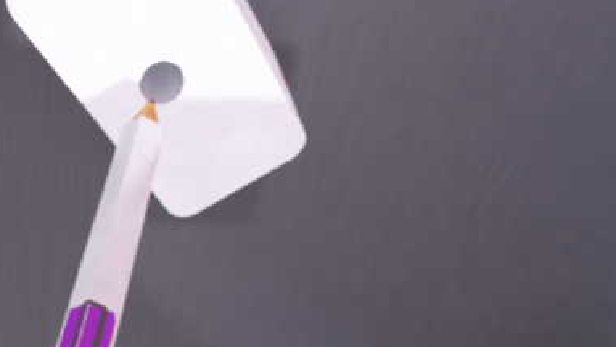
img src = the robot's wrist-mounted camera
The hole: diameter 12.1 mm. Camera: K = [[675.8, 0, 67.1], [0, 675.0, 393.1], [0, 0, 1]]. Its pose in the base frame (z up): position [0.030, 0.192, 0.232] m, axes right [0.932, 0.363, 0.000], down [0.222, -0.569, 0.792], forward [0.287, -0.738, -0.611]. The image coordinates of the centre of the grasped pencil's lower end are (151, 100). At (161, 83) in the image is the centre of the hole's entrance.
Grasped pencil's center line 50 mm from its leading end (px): (117, 227)
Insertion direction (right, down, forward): [0.00, -0.79, 0.61]
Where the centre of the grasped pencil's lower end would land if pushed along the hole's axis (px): (148, 76)
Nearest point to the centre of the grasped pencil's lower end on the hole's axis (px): (166, 107)
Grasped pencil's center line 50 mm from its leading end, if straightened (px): (170, 227)
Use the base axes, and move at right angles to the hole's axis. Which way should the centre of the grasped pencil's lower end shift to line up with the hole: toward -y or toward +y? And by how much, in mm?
-y, 0.4 mm
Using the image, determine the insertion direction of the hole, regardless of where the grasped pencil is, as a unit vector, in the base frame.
[0.00, 0.00, -1.00]
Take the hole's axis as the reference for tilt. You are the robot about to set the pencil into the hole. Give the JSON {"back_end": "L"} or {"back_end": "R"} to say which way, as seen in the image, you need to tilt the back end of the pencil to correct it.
{"back_end": "R"}
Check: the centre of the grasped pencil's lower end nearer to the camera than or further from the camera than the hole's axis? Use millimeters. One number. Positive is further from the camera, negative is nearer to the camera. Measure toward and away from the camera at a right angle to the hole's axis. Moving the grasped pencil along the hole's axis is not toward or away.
-2.7
